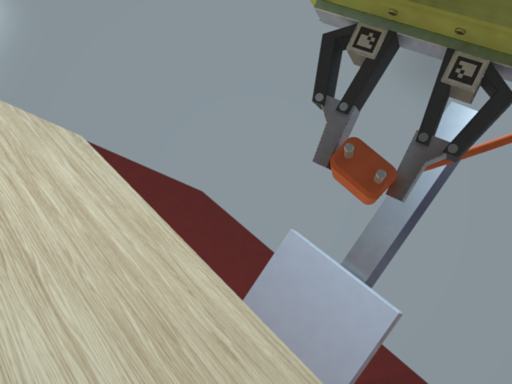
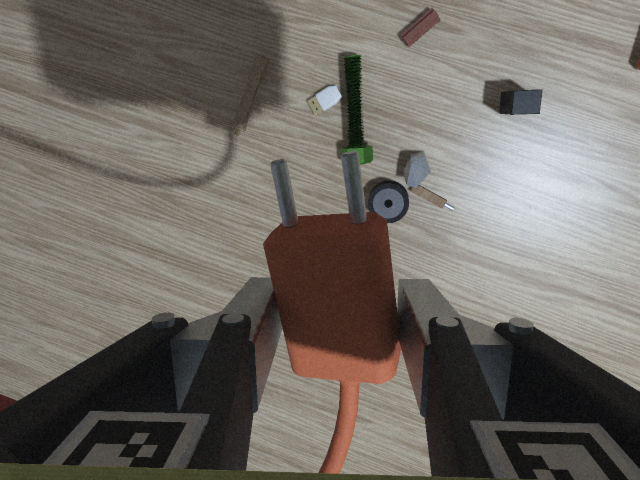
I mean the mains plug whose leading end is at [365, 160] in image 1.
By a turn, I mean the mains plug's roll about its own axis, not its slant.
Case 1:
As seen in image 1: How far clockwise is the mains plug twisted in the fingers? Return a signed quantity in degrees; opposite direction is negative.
+15
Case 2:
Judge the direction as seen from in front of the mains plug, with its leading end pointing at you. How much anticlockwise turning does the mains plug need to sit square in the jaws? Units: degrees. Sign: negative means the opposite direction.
+15
